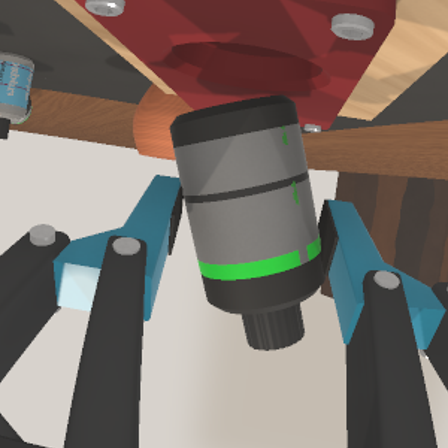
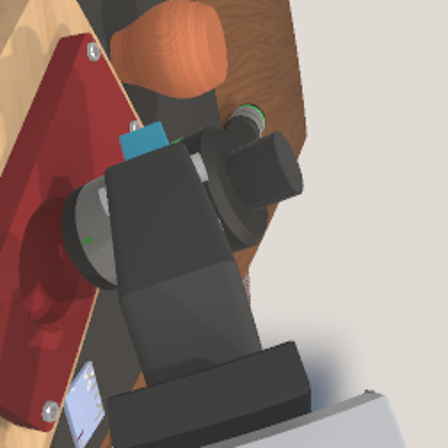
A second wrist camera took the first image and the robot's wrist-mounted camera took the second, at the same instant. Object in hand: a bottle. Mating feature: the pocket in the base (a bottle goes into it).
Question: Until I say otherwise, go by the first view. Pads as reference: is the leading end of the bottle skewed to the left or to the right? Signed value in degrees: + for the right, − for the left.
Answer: -20
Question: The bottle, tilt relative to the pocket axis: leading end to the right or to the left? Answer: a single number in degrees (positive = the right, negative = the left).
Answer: -20
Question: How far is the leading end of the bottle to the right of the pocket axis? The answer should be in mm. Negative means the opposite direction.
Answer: -2.1
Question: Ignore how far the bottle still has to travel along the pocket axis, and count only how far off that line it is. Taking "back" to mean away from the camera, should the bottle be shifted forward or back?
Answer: forward
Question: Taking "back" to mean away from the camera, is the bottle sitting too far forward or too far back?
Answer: too far back
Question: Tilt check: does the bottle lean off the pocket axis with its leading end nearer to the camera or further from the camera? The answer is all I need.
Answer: nearer
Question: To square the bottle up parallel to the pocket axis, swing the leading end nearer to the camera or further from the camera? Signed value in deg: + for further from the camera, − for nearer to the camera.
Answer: +6
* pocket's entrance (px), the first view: (245, 70)
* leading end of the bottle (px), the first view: (230, 106)
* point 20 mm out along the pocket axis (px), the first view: (231, 164)
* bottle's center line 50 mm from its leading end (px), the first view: (271, 311)
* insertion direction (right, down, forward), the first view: [0.14, -0.99, -0.03]
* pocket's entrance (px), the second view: (58, 264)
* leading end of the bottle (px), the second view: (94, 239)
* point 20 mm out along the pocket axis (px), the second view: (128, 267)
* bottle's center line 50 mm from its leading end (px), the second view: (261, 173)
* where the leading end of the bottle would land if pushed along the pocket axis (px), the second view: (74, 239)
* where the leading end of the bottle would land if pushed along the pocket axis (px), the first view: (234, 79)
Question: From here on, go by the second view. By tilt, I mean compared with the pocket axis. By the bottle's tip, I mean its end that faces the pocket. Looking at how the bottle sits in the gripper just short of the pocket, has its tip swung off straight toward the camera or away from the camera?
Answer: Its tip has swung 12° away from the camera.
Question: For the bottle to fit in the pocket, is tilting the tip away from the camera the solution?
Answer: No
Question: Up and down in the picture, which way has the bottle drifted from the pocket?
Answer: Up
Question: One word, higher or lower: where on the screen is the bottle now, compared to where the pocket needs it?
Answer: higher
